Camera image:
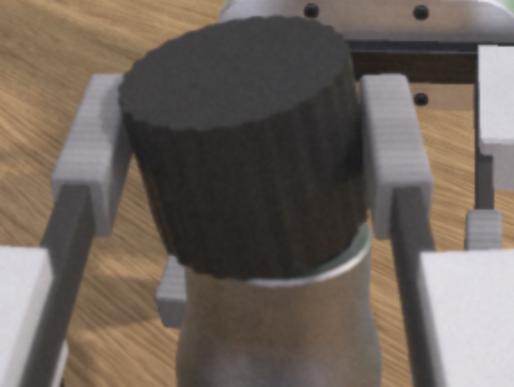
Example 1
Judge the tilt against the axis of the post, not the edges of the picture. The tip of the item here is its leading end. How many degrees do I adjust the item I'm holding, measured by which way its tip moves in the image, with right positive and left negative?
-10°
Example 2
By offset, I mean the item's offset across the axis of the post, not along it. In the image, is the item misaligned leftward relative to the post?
Yes
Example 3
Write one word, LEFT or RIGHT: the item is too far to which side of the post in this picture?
LEFT
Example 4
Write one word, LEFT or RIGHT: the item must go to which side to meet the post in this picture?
RIGHT
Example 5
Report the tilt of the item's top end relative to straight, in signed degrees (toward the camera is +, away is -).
+7°
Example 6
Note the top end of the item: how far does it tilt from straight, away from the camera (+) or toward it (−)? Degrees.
-7°
